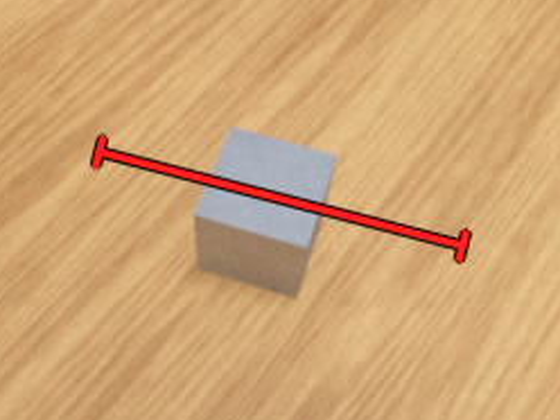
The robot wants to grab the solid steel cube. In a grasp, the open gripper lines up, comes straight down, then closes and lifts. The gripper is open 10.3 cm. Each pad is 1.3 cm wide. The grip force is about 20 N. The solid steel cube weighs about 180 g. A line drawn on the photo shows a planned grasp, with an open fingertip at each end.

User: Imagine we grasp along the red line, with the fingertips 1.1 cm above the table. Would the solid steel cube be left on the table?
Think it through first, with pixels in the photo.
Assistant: Open fingertips: (99, 151) and (462, 245)
Way in: clear.
The fingers overlap it by 1.7 cm from their tips.
Width at the pads: 2.8 cm
Once gripped, the pads press on it head-on.
Weight: about 180 g
Center of mass: (264, 214), 1.0 cm horizontally from the middle of where it's gripped
The pads can hold that.
Answer: No.
